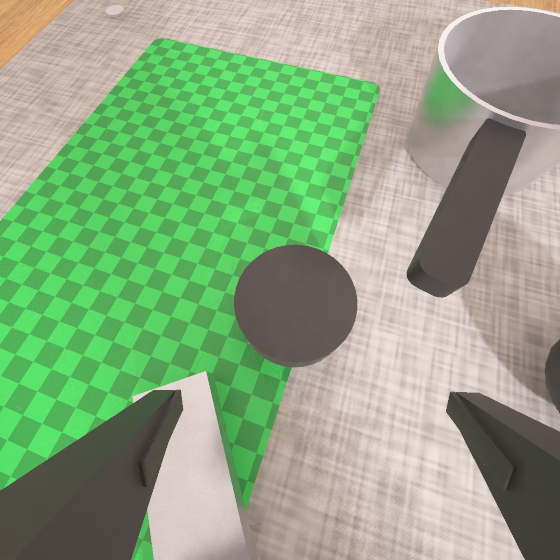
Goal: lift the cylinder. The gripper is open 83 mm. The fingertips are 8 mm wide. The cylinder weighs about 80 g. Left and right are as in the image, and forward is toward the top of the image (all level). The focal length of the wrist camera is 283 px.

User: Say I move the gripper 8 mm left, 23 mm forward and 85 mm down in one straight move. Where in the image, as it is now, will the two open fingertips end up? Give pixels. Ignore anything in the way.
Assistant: [219, 358] and [353, 359]

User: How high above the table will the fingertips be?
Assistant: -11 mm

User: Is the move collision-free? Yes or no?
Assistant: No

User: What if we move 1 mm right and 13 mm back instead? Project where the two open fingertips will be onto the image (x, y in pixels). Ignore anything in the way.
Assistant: [179, 446] and [459, 448]

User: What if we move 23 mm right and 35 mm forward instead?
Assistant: [258, 293] and [489, 294]

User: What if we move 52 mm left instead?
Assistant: [18, 399] and [280, 401]

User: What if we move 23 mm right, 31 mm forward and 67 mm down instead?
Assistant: [267, 340] and [412, 341]
